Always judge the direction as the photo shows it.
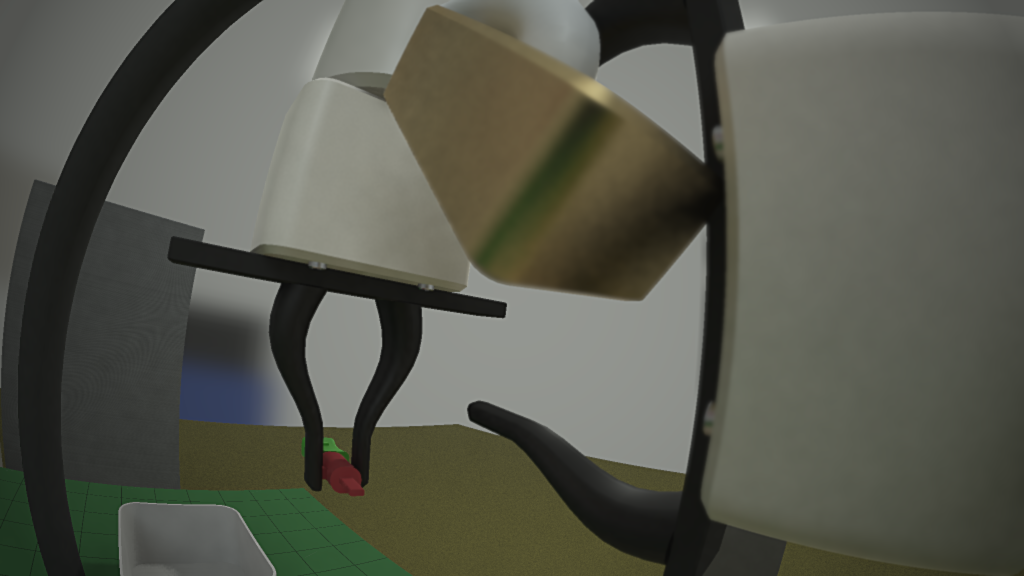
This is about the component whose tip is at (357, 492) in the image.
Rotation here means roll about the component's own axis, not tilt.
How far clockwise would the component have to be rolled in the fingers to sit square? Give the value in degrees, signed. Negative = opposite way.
-2.1
